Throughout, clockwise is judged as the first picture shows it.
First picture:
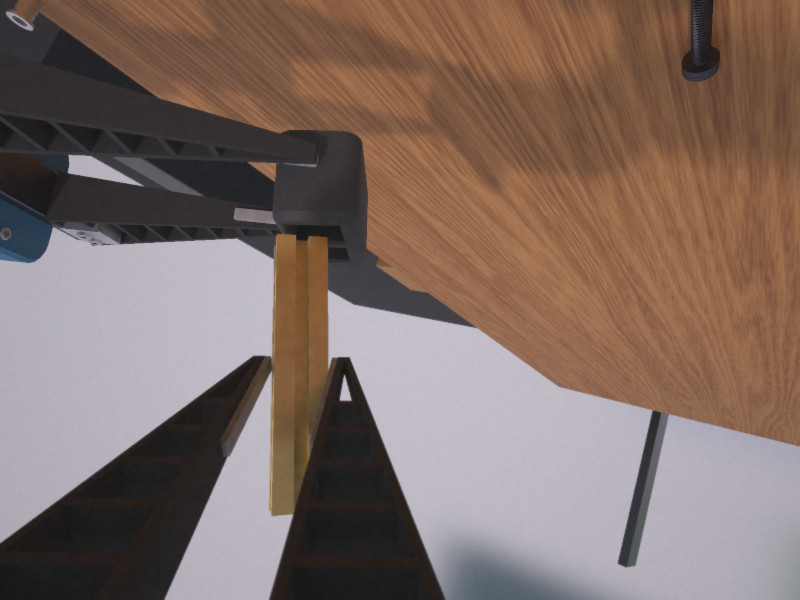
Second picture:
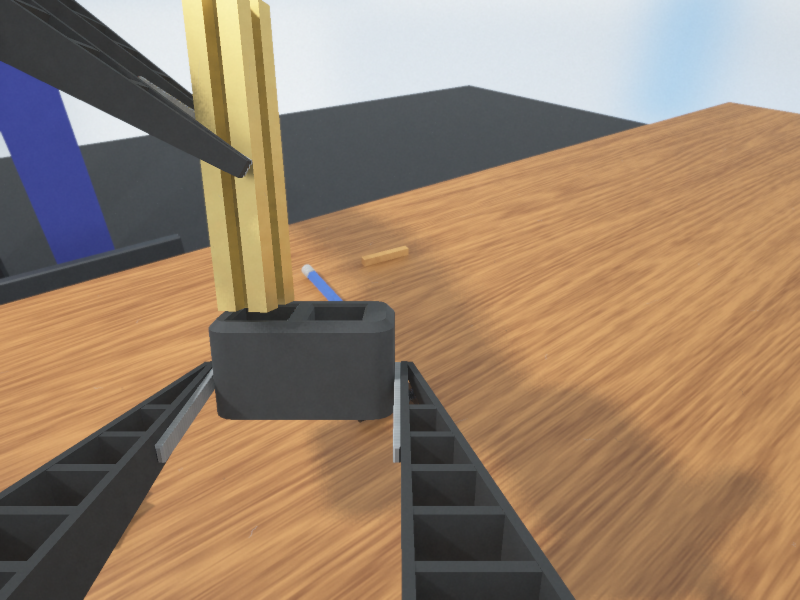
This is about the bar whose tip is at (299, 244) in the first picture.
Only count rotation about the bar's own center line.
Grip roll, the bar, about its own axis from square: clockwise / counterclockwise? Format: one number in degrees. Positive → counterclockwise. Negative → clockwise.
-16
